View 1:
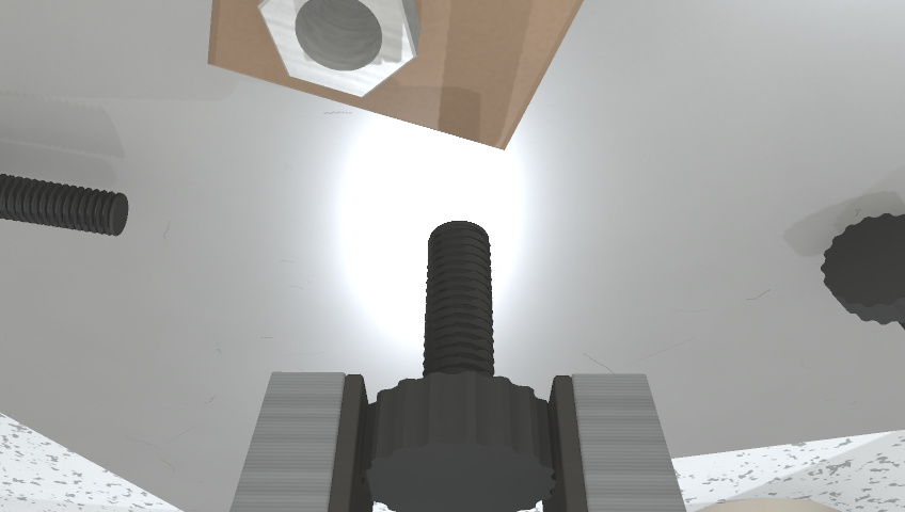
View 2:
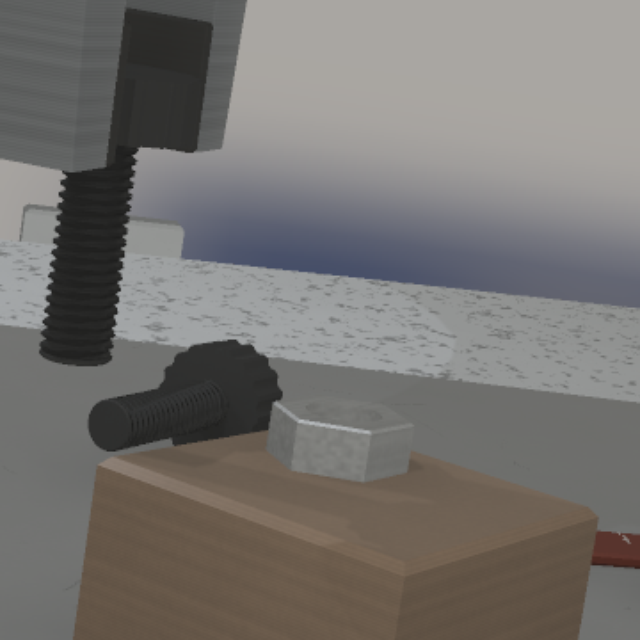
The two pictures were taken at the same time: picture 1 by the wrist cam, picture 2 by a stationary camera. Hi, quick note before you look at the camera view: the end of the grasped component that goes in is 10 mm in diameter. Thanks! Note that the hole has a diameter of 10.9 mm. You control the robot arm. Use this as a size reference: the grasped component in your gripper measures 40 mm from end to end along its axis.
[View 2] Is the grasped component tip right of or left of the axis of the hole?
Left
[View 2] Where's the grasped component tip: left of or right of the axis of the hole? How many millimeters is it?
Left, 37 mm
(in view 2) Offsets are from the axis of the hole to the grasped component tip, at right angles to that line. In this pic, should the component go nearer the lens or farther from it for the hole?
Farther
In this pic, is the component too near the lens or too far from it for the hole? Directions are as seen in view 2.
Too near
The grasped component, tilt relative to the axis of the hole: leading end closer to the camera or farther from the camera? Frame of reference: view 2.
Farther
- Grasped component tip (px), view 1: (459, 239)
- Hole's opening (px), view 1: (338, 34)
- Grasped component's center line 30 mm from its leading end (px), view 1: (458, 411)
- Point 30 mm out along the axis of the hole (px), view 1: (293, 205)
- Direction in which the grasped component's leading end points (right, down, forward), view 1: [0.01, -0.76, 0.65]
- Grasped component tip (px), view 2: (75, 357)
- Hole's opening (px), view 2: (343, 412)
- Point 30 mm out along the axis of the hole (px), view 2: (375, 203)
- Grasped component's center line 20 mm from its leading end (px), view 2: (93, 214)
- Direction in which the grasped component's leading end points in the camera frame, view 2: [-0.16, 0.98, 0.13]
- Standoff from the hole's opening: 3 mm
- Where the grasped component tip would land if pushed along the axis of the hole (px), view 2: (71, 382)
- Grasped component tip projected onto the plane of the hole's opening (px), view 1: (459, 223)
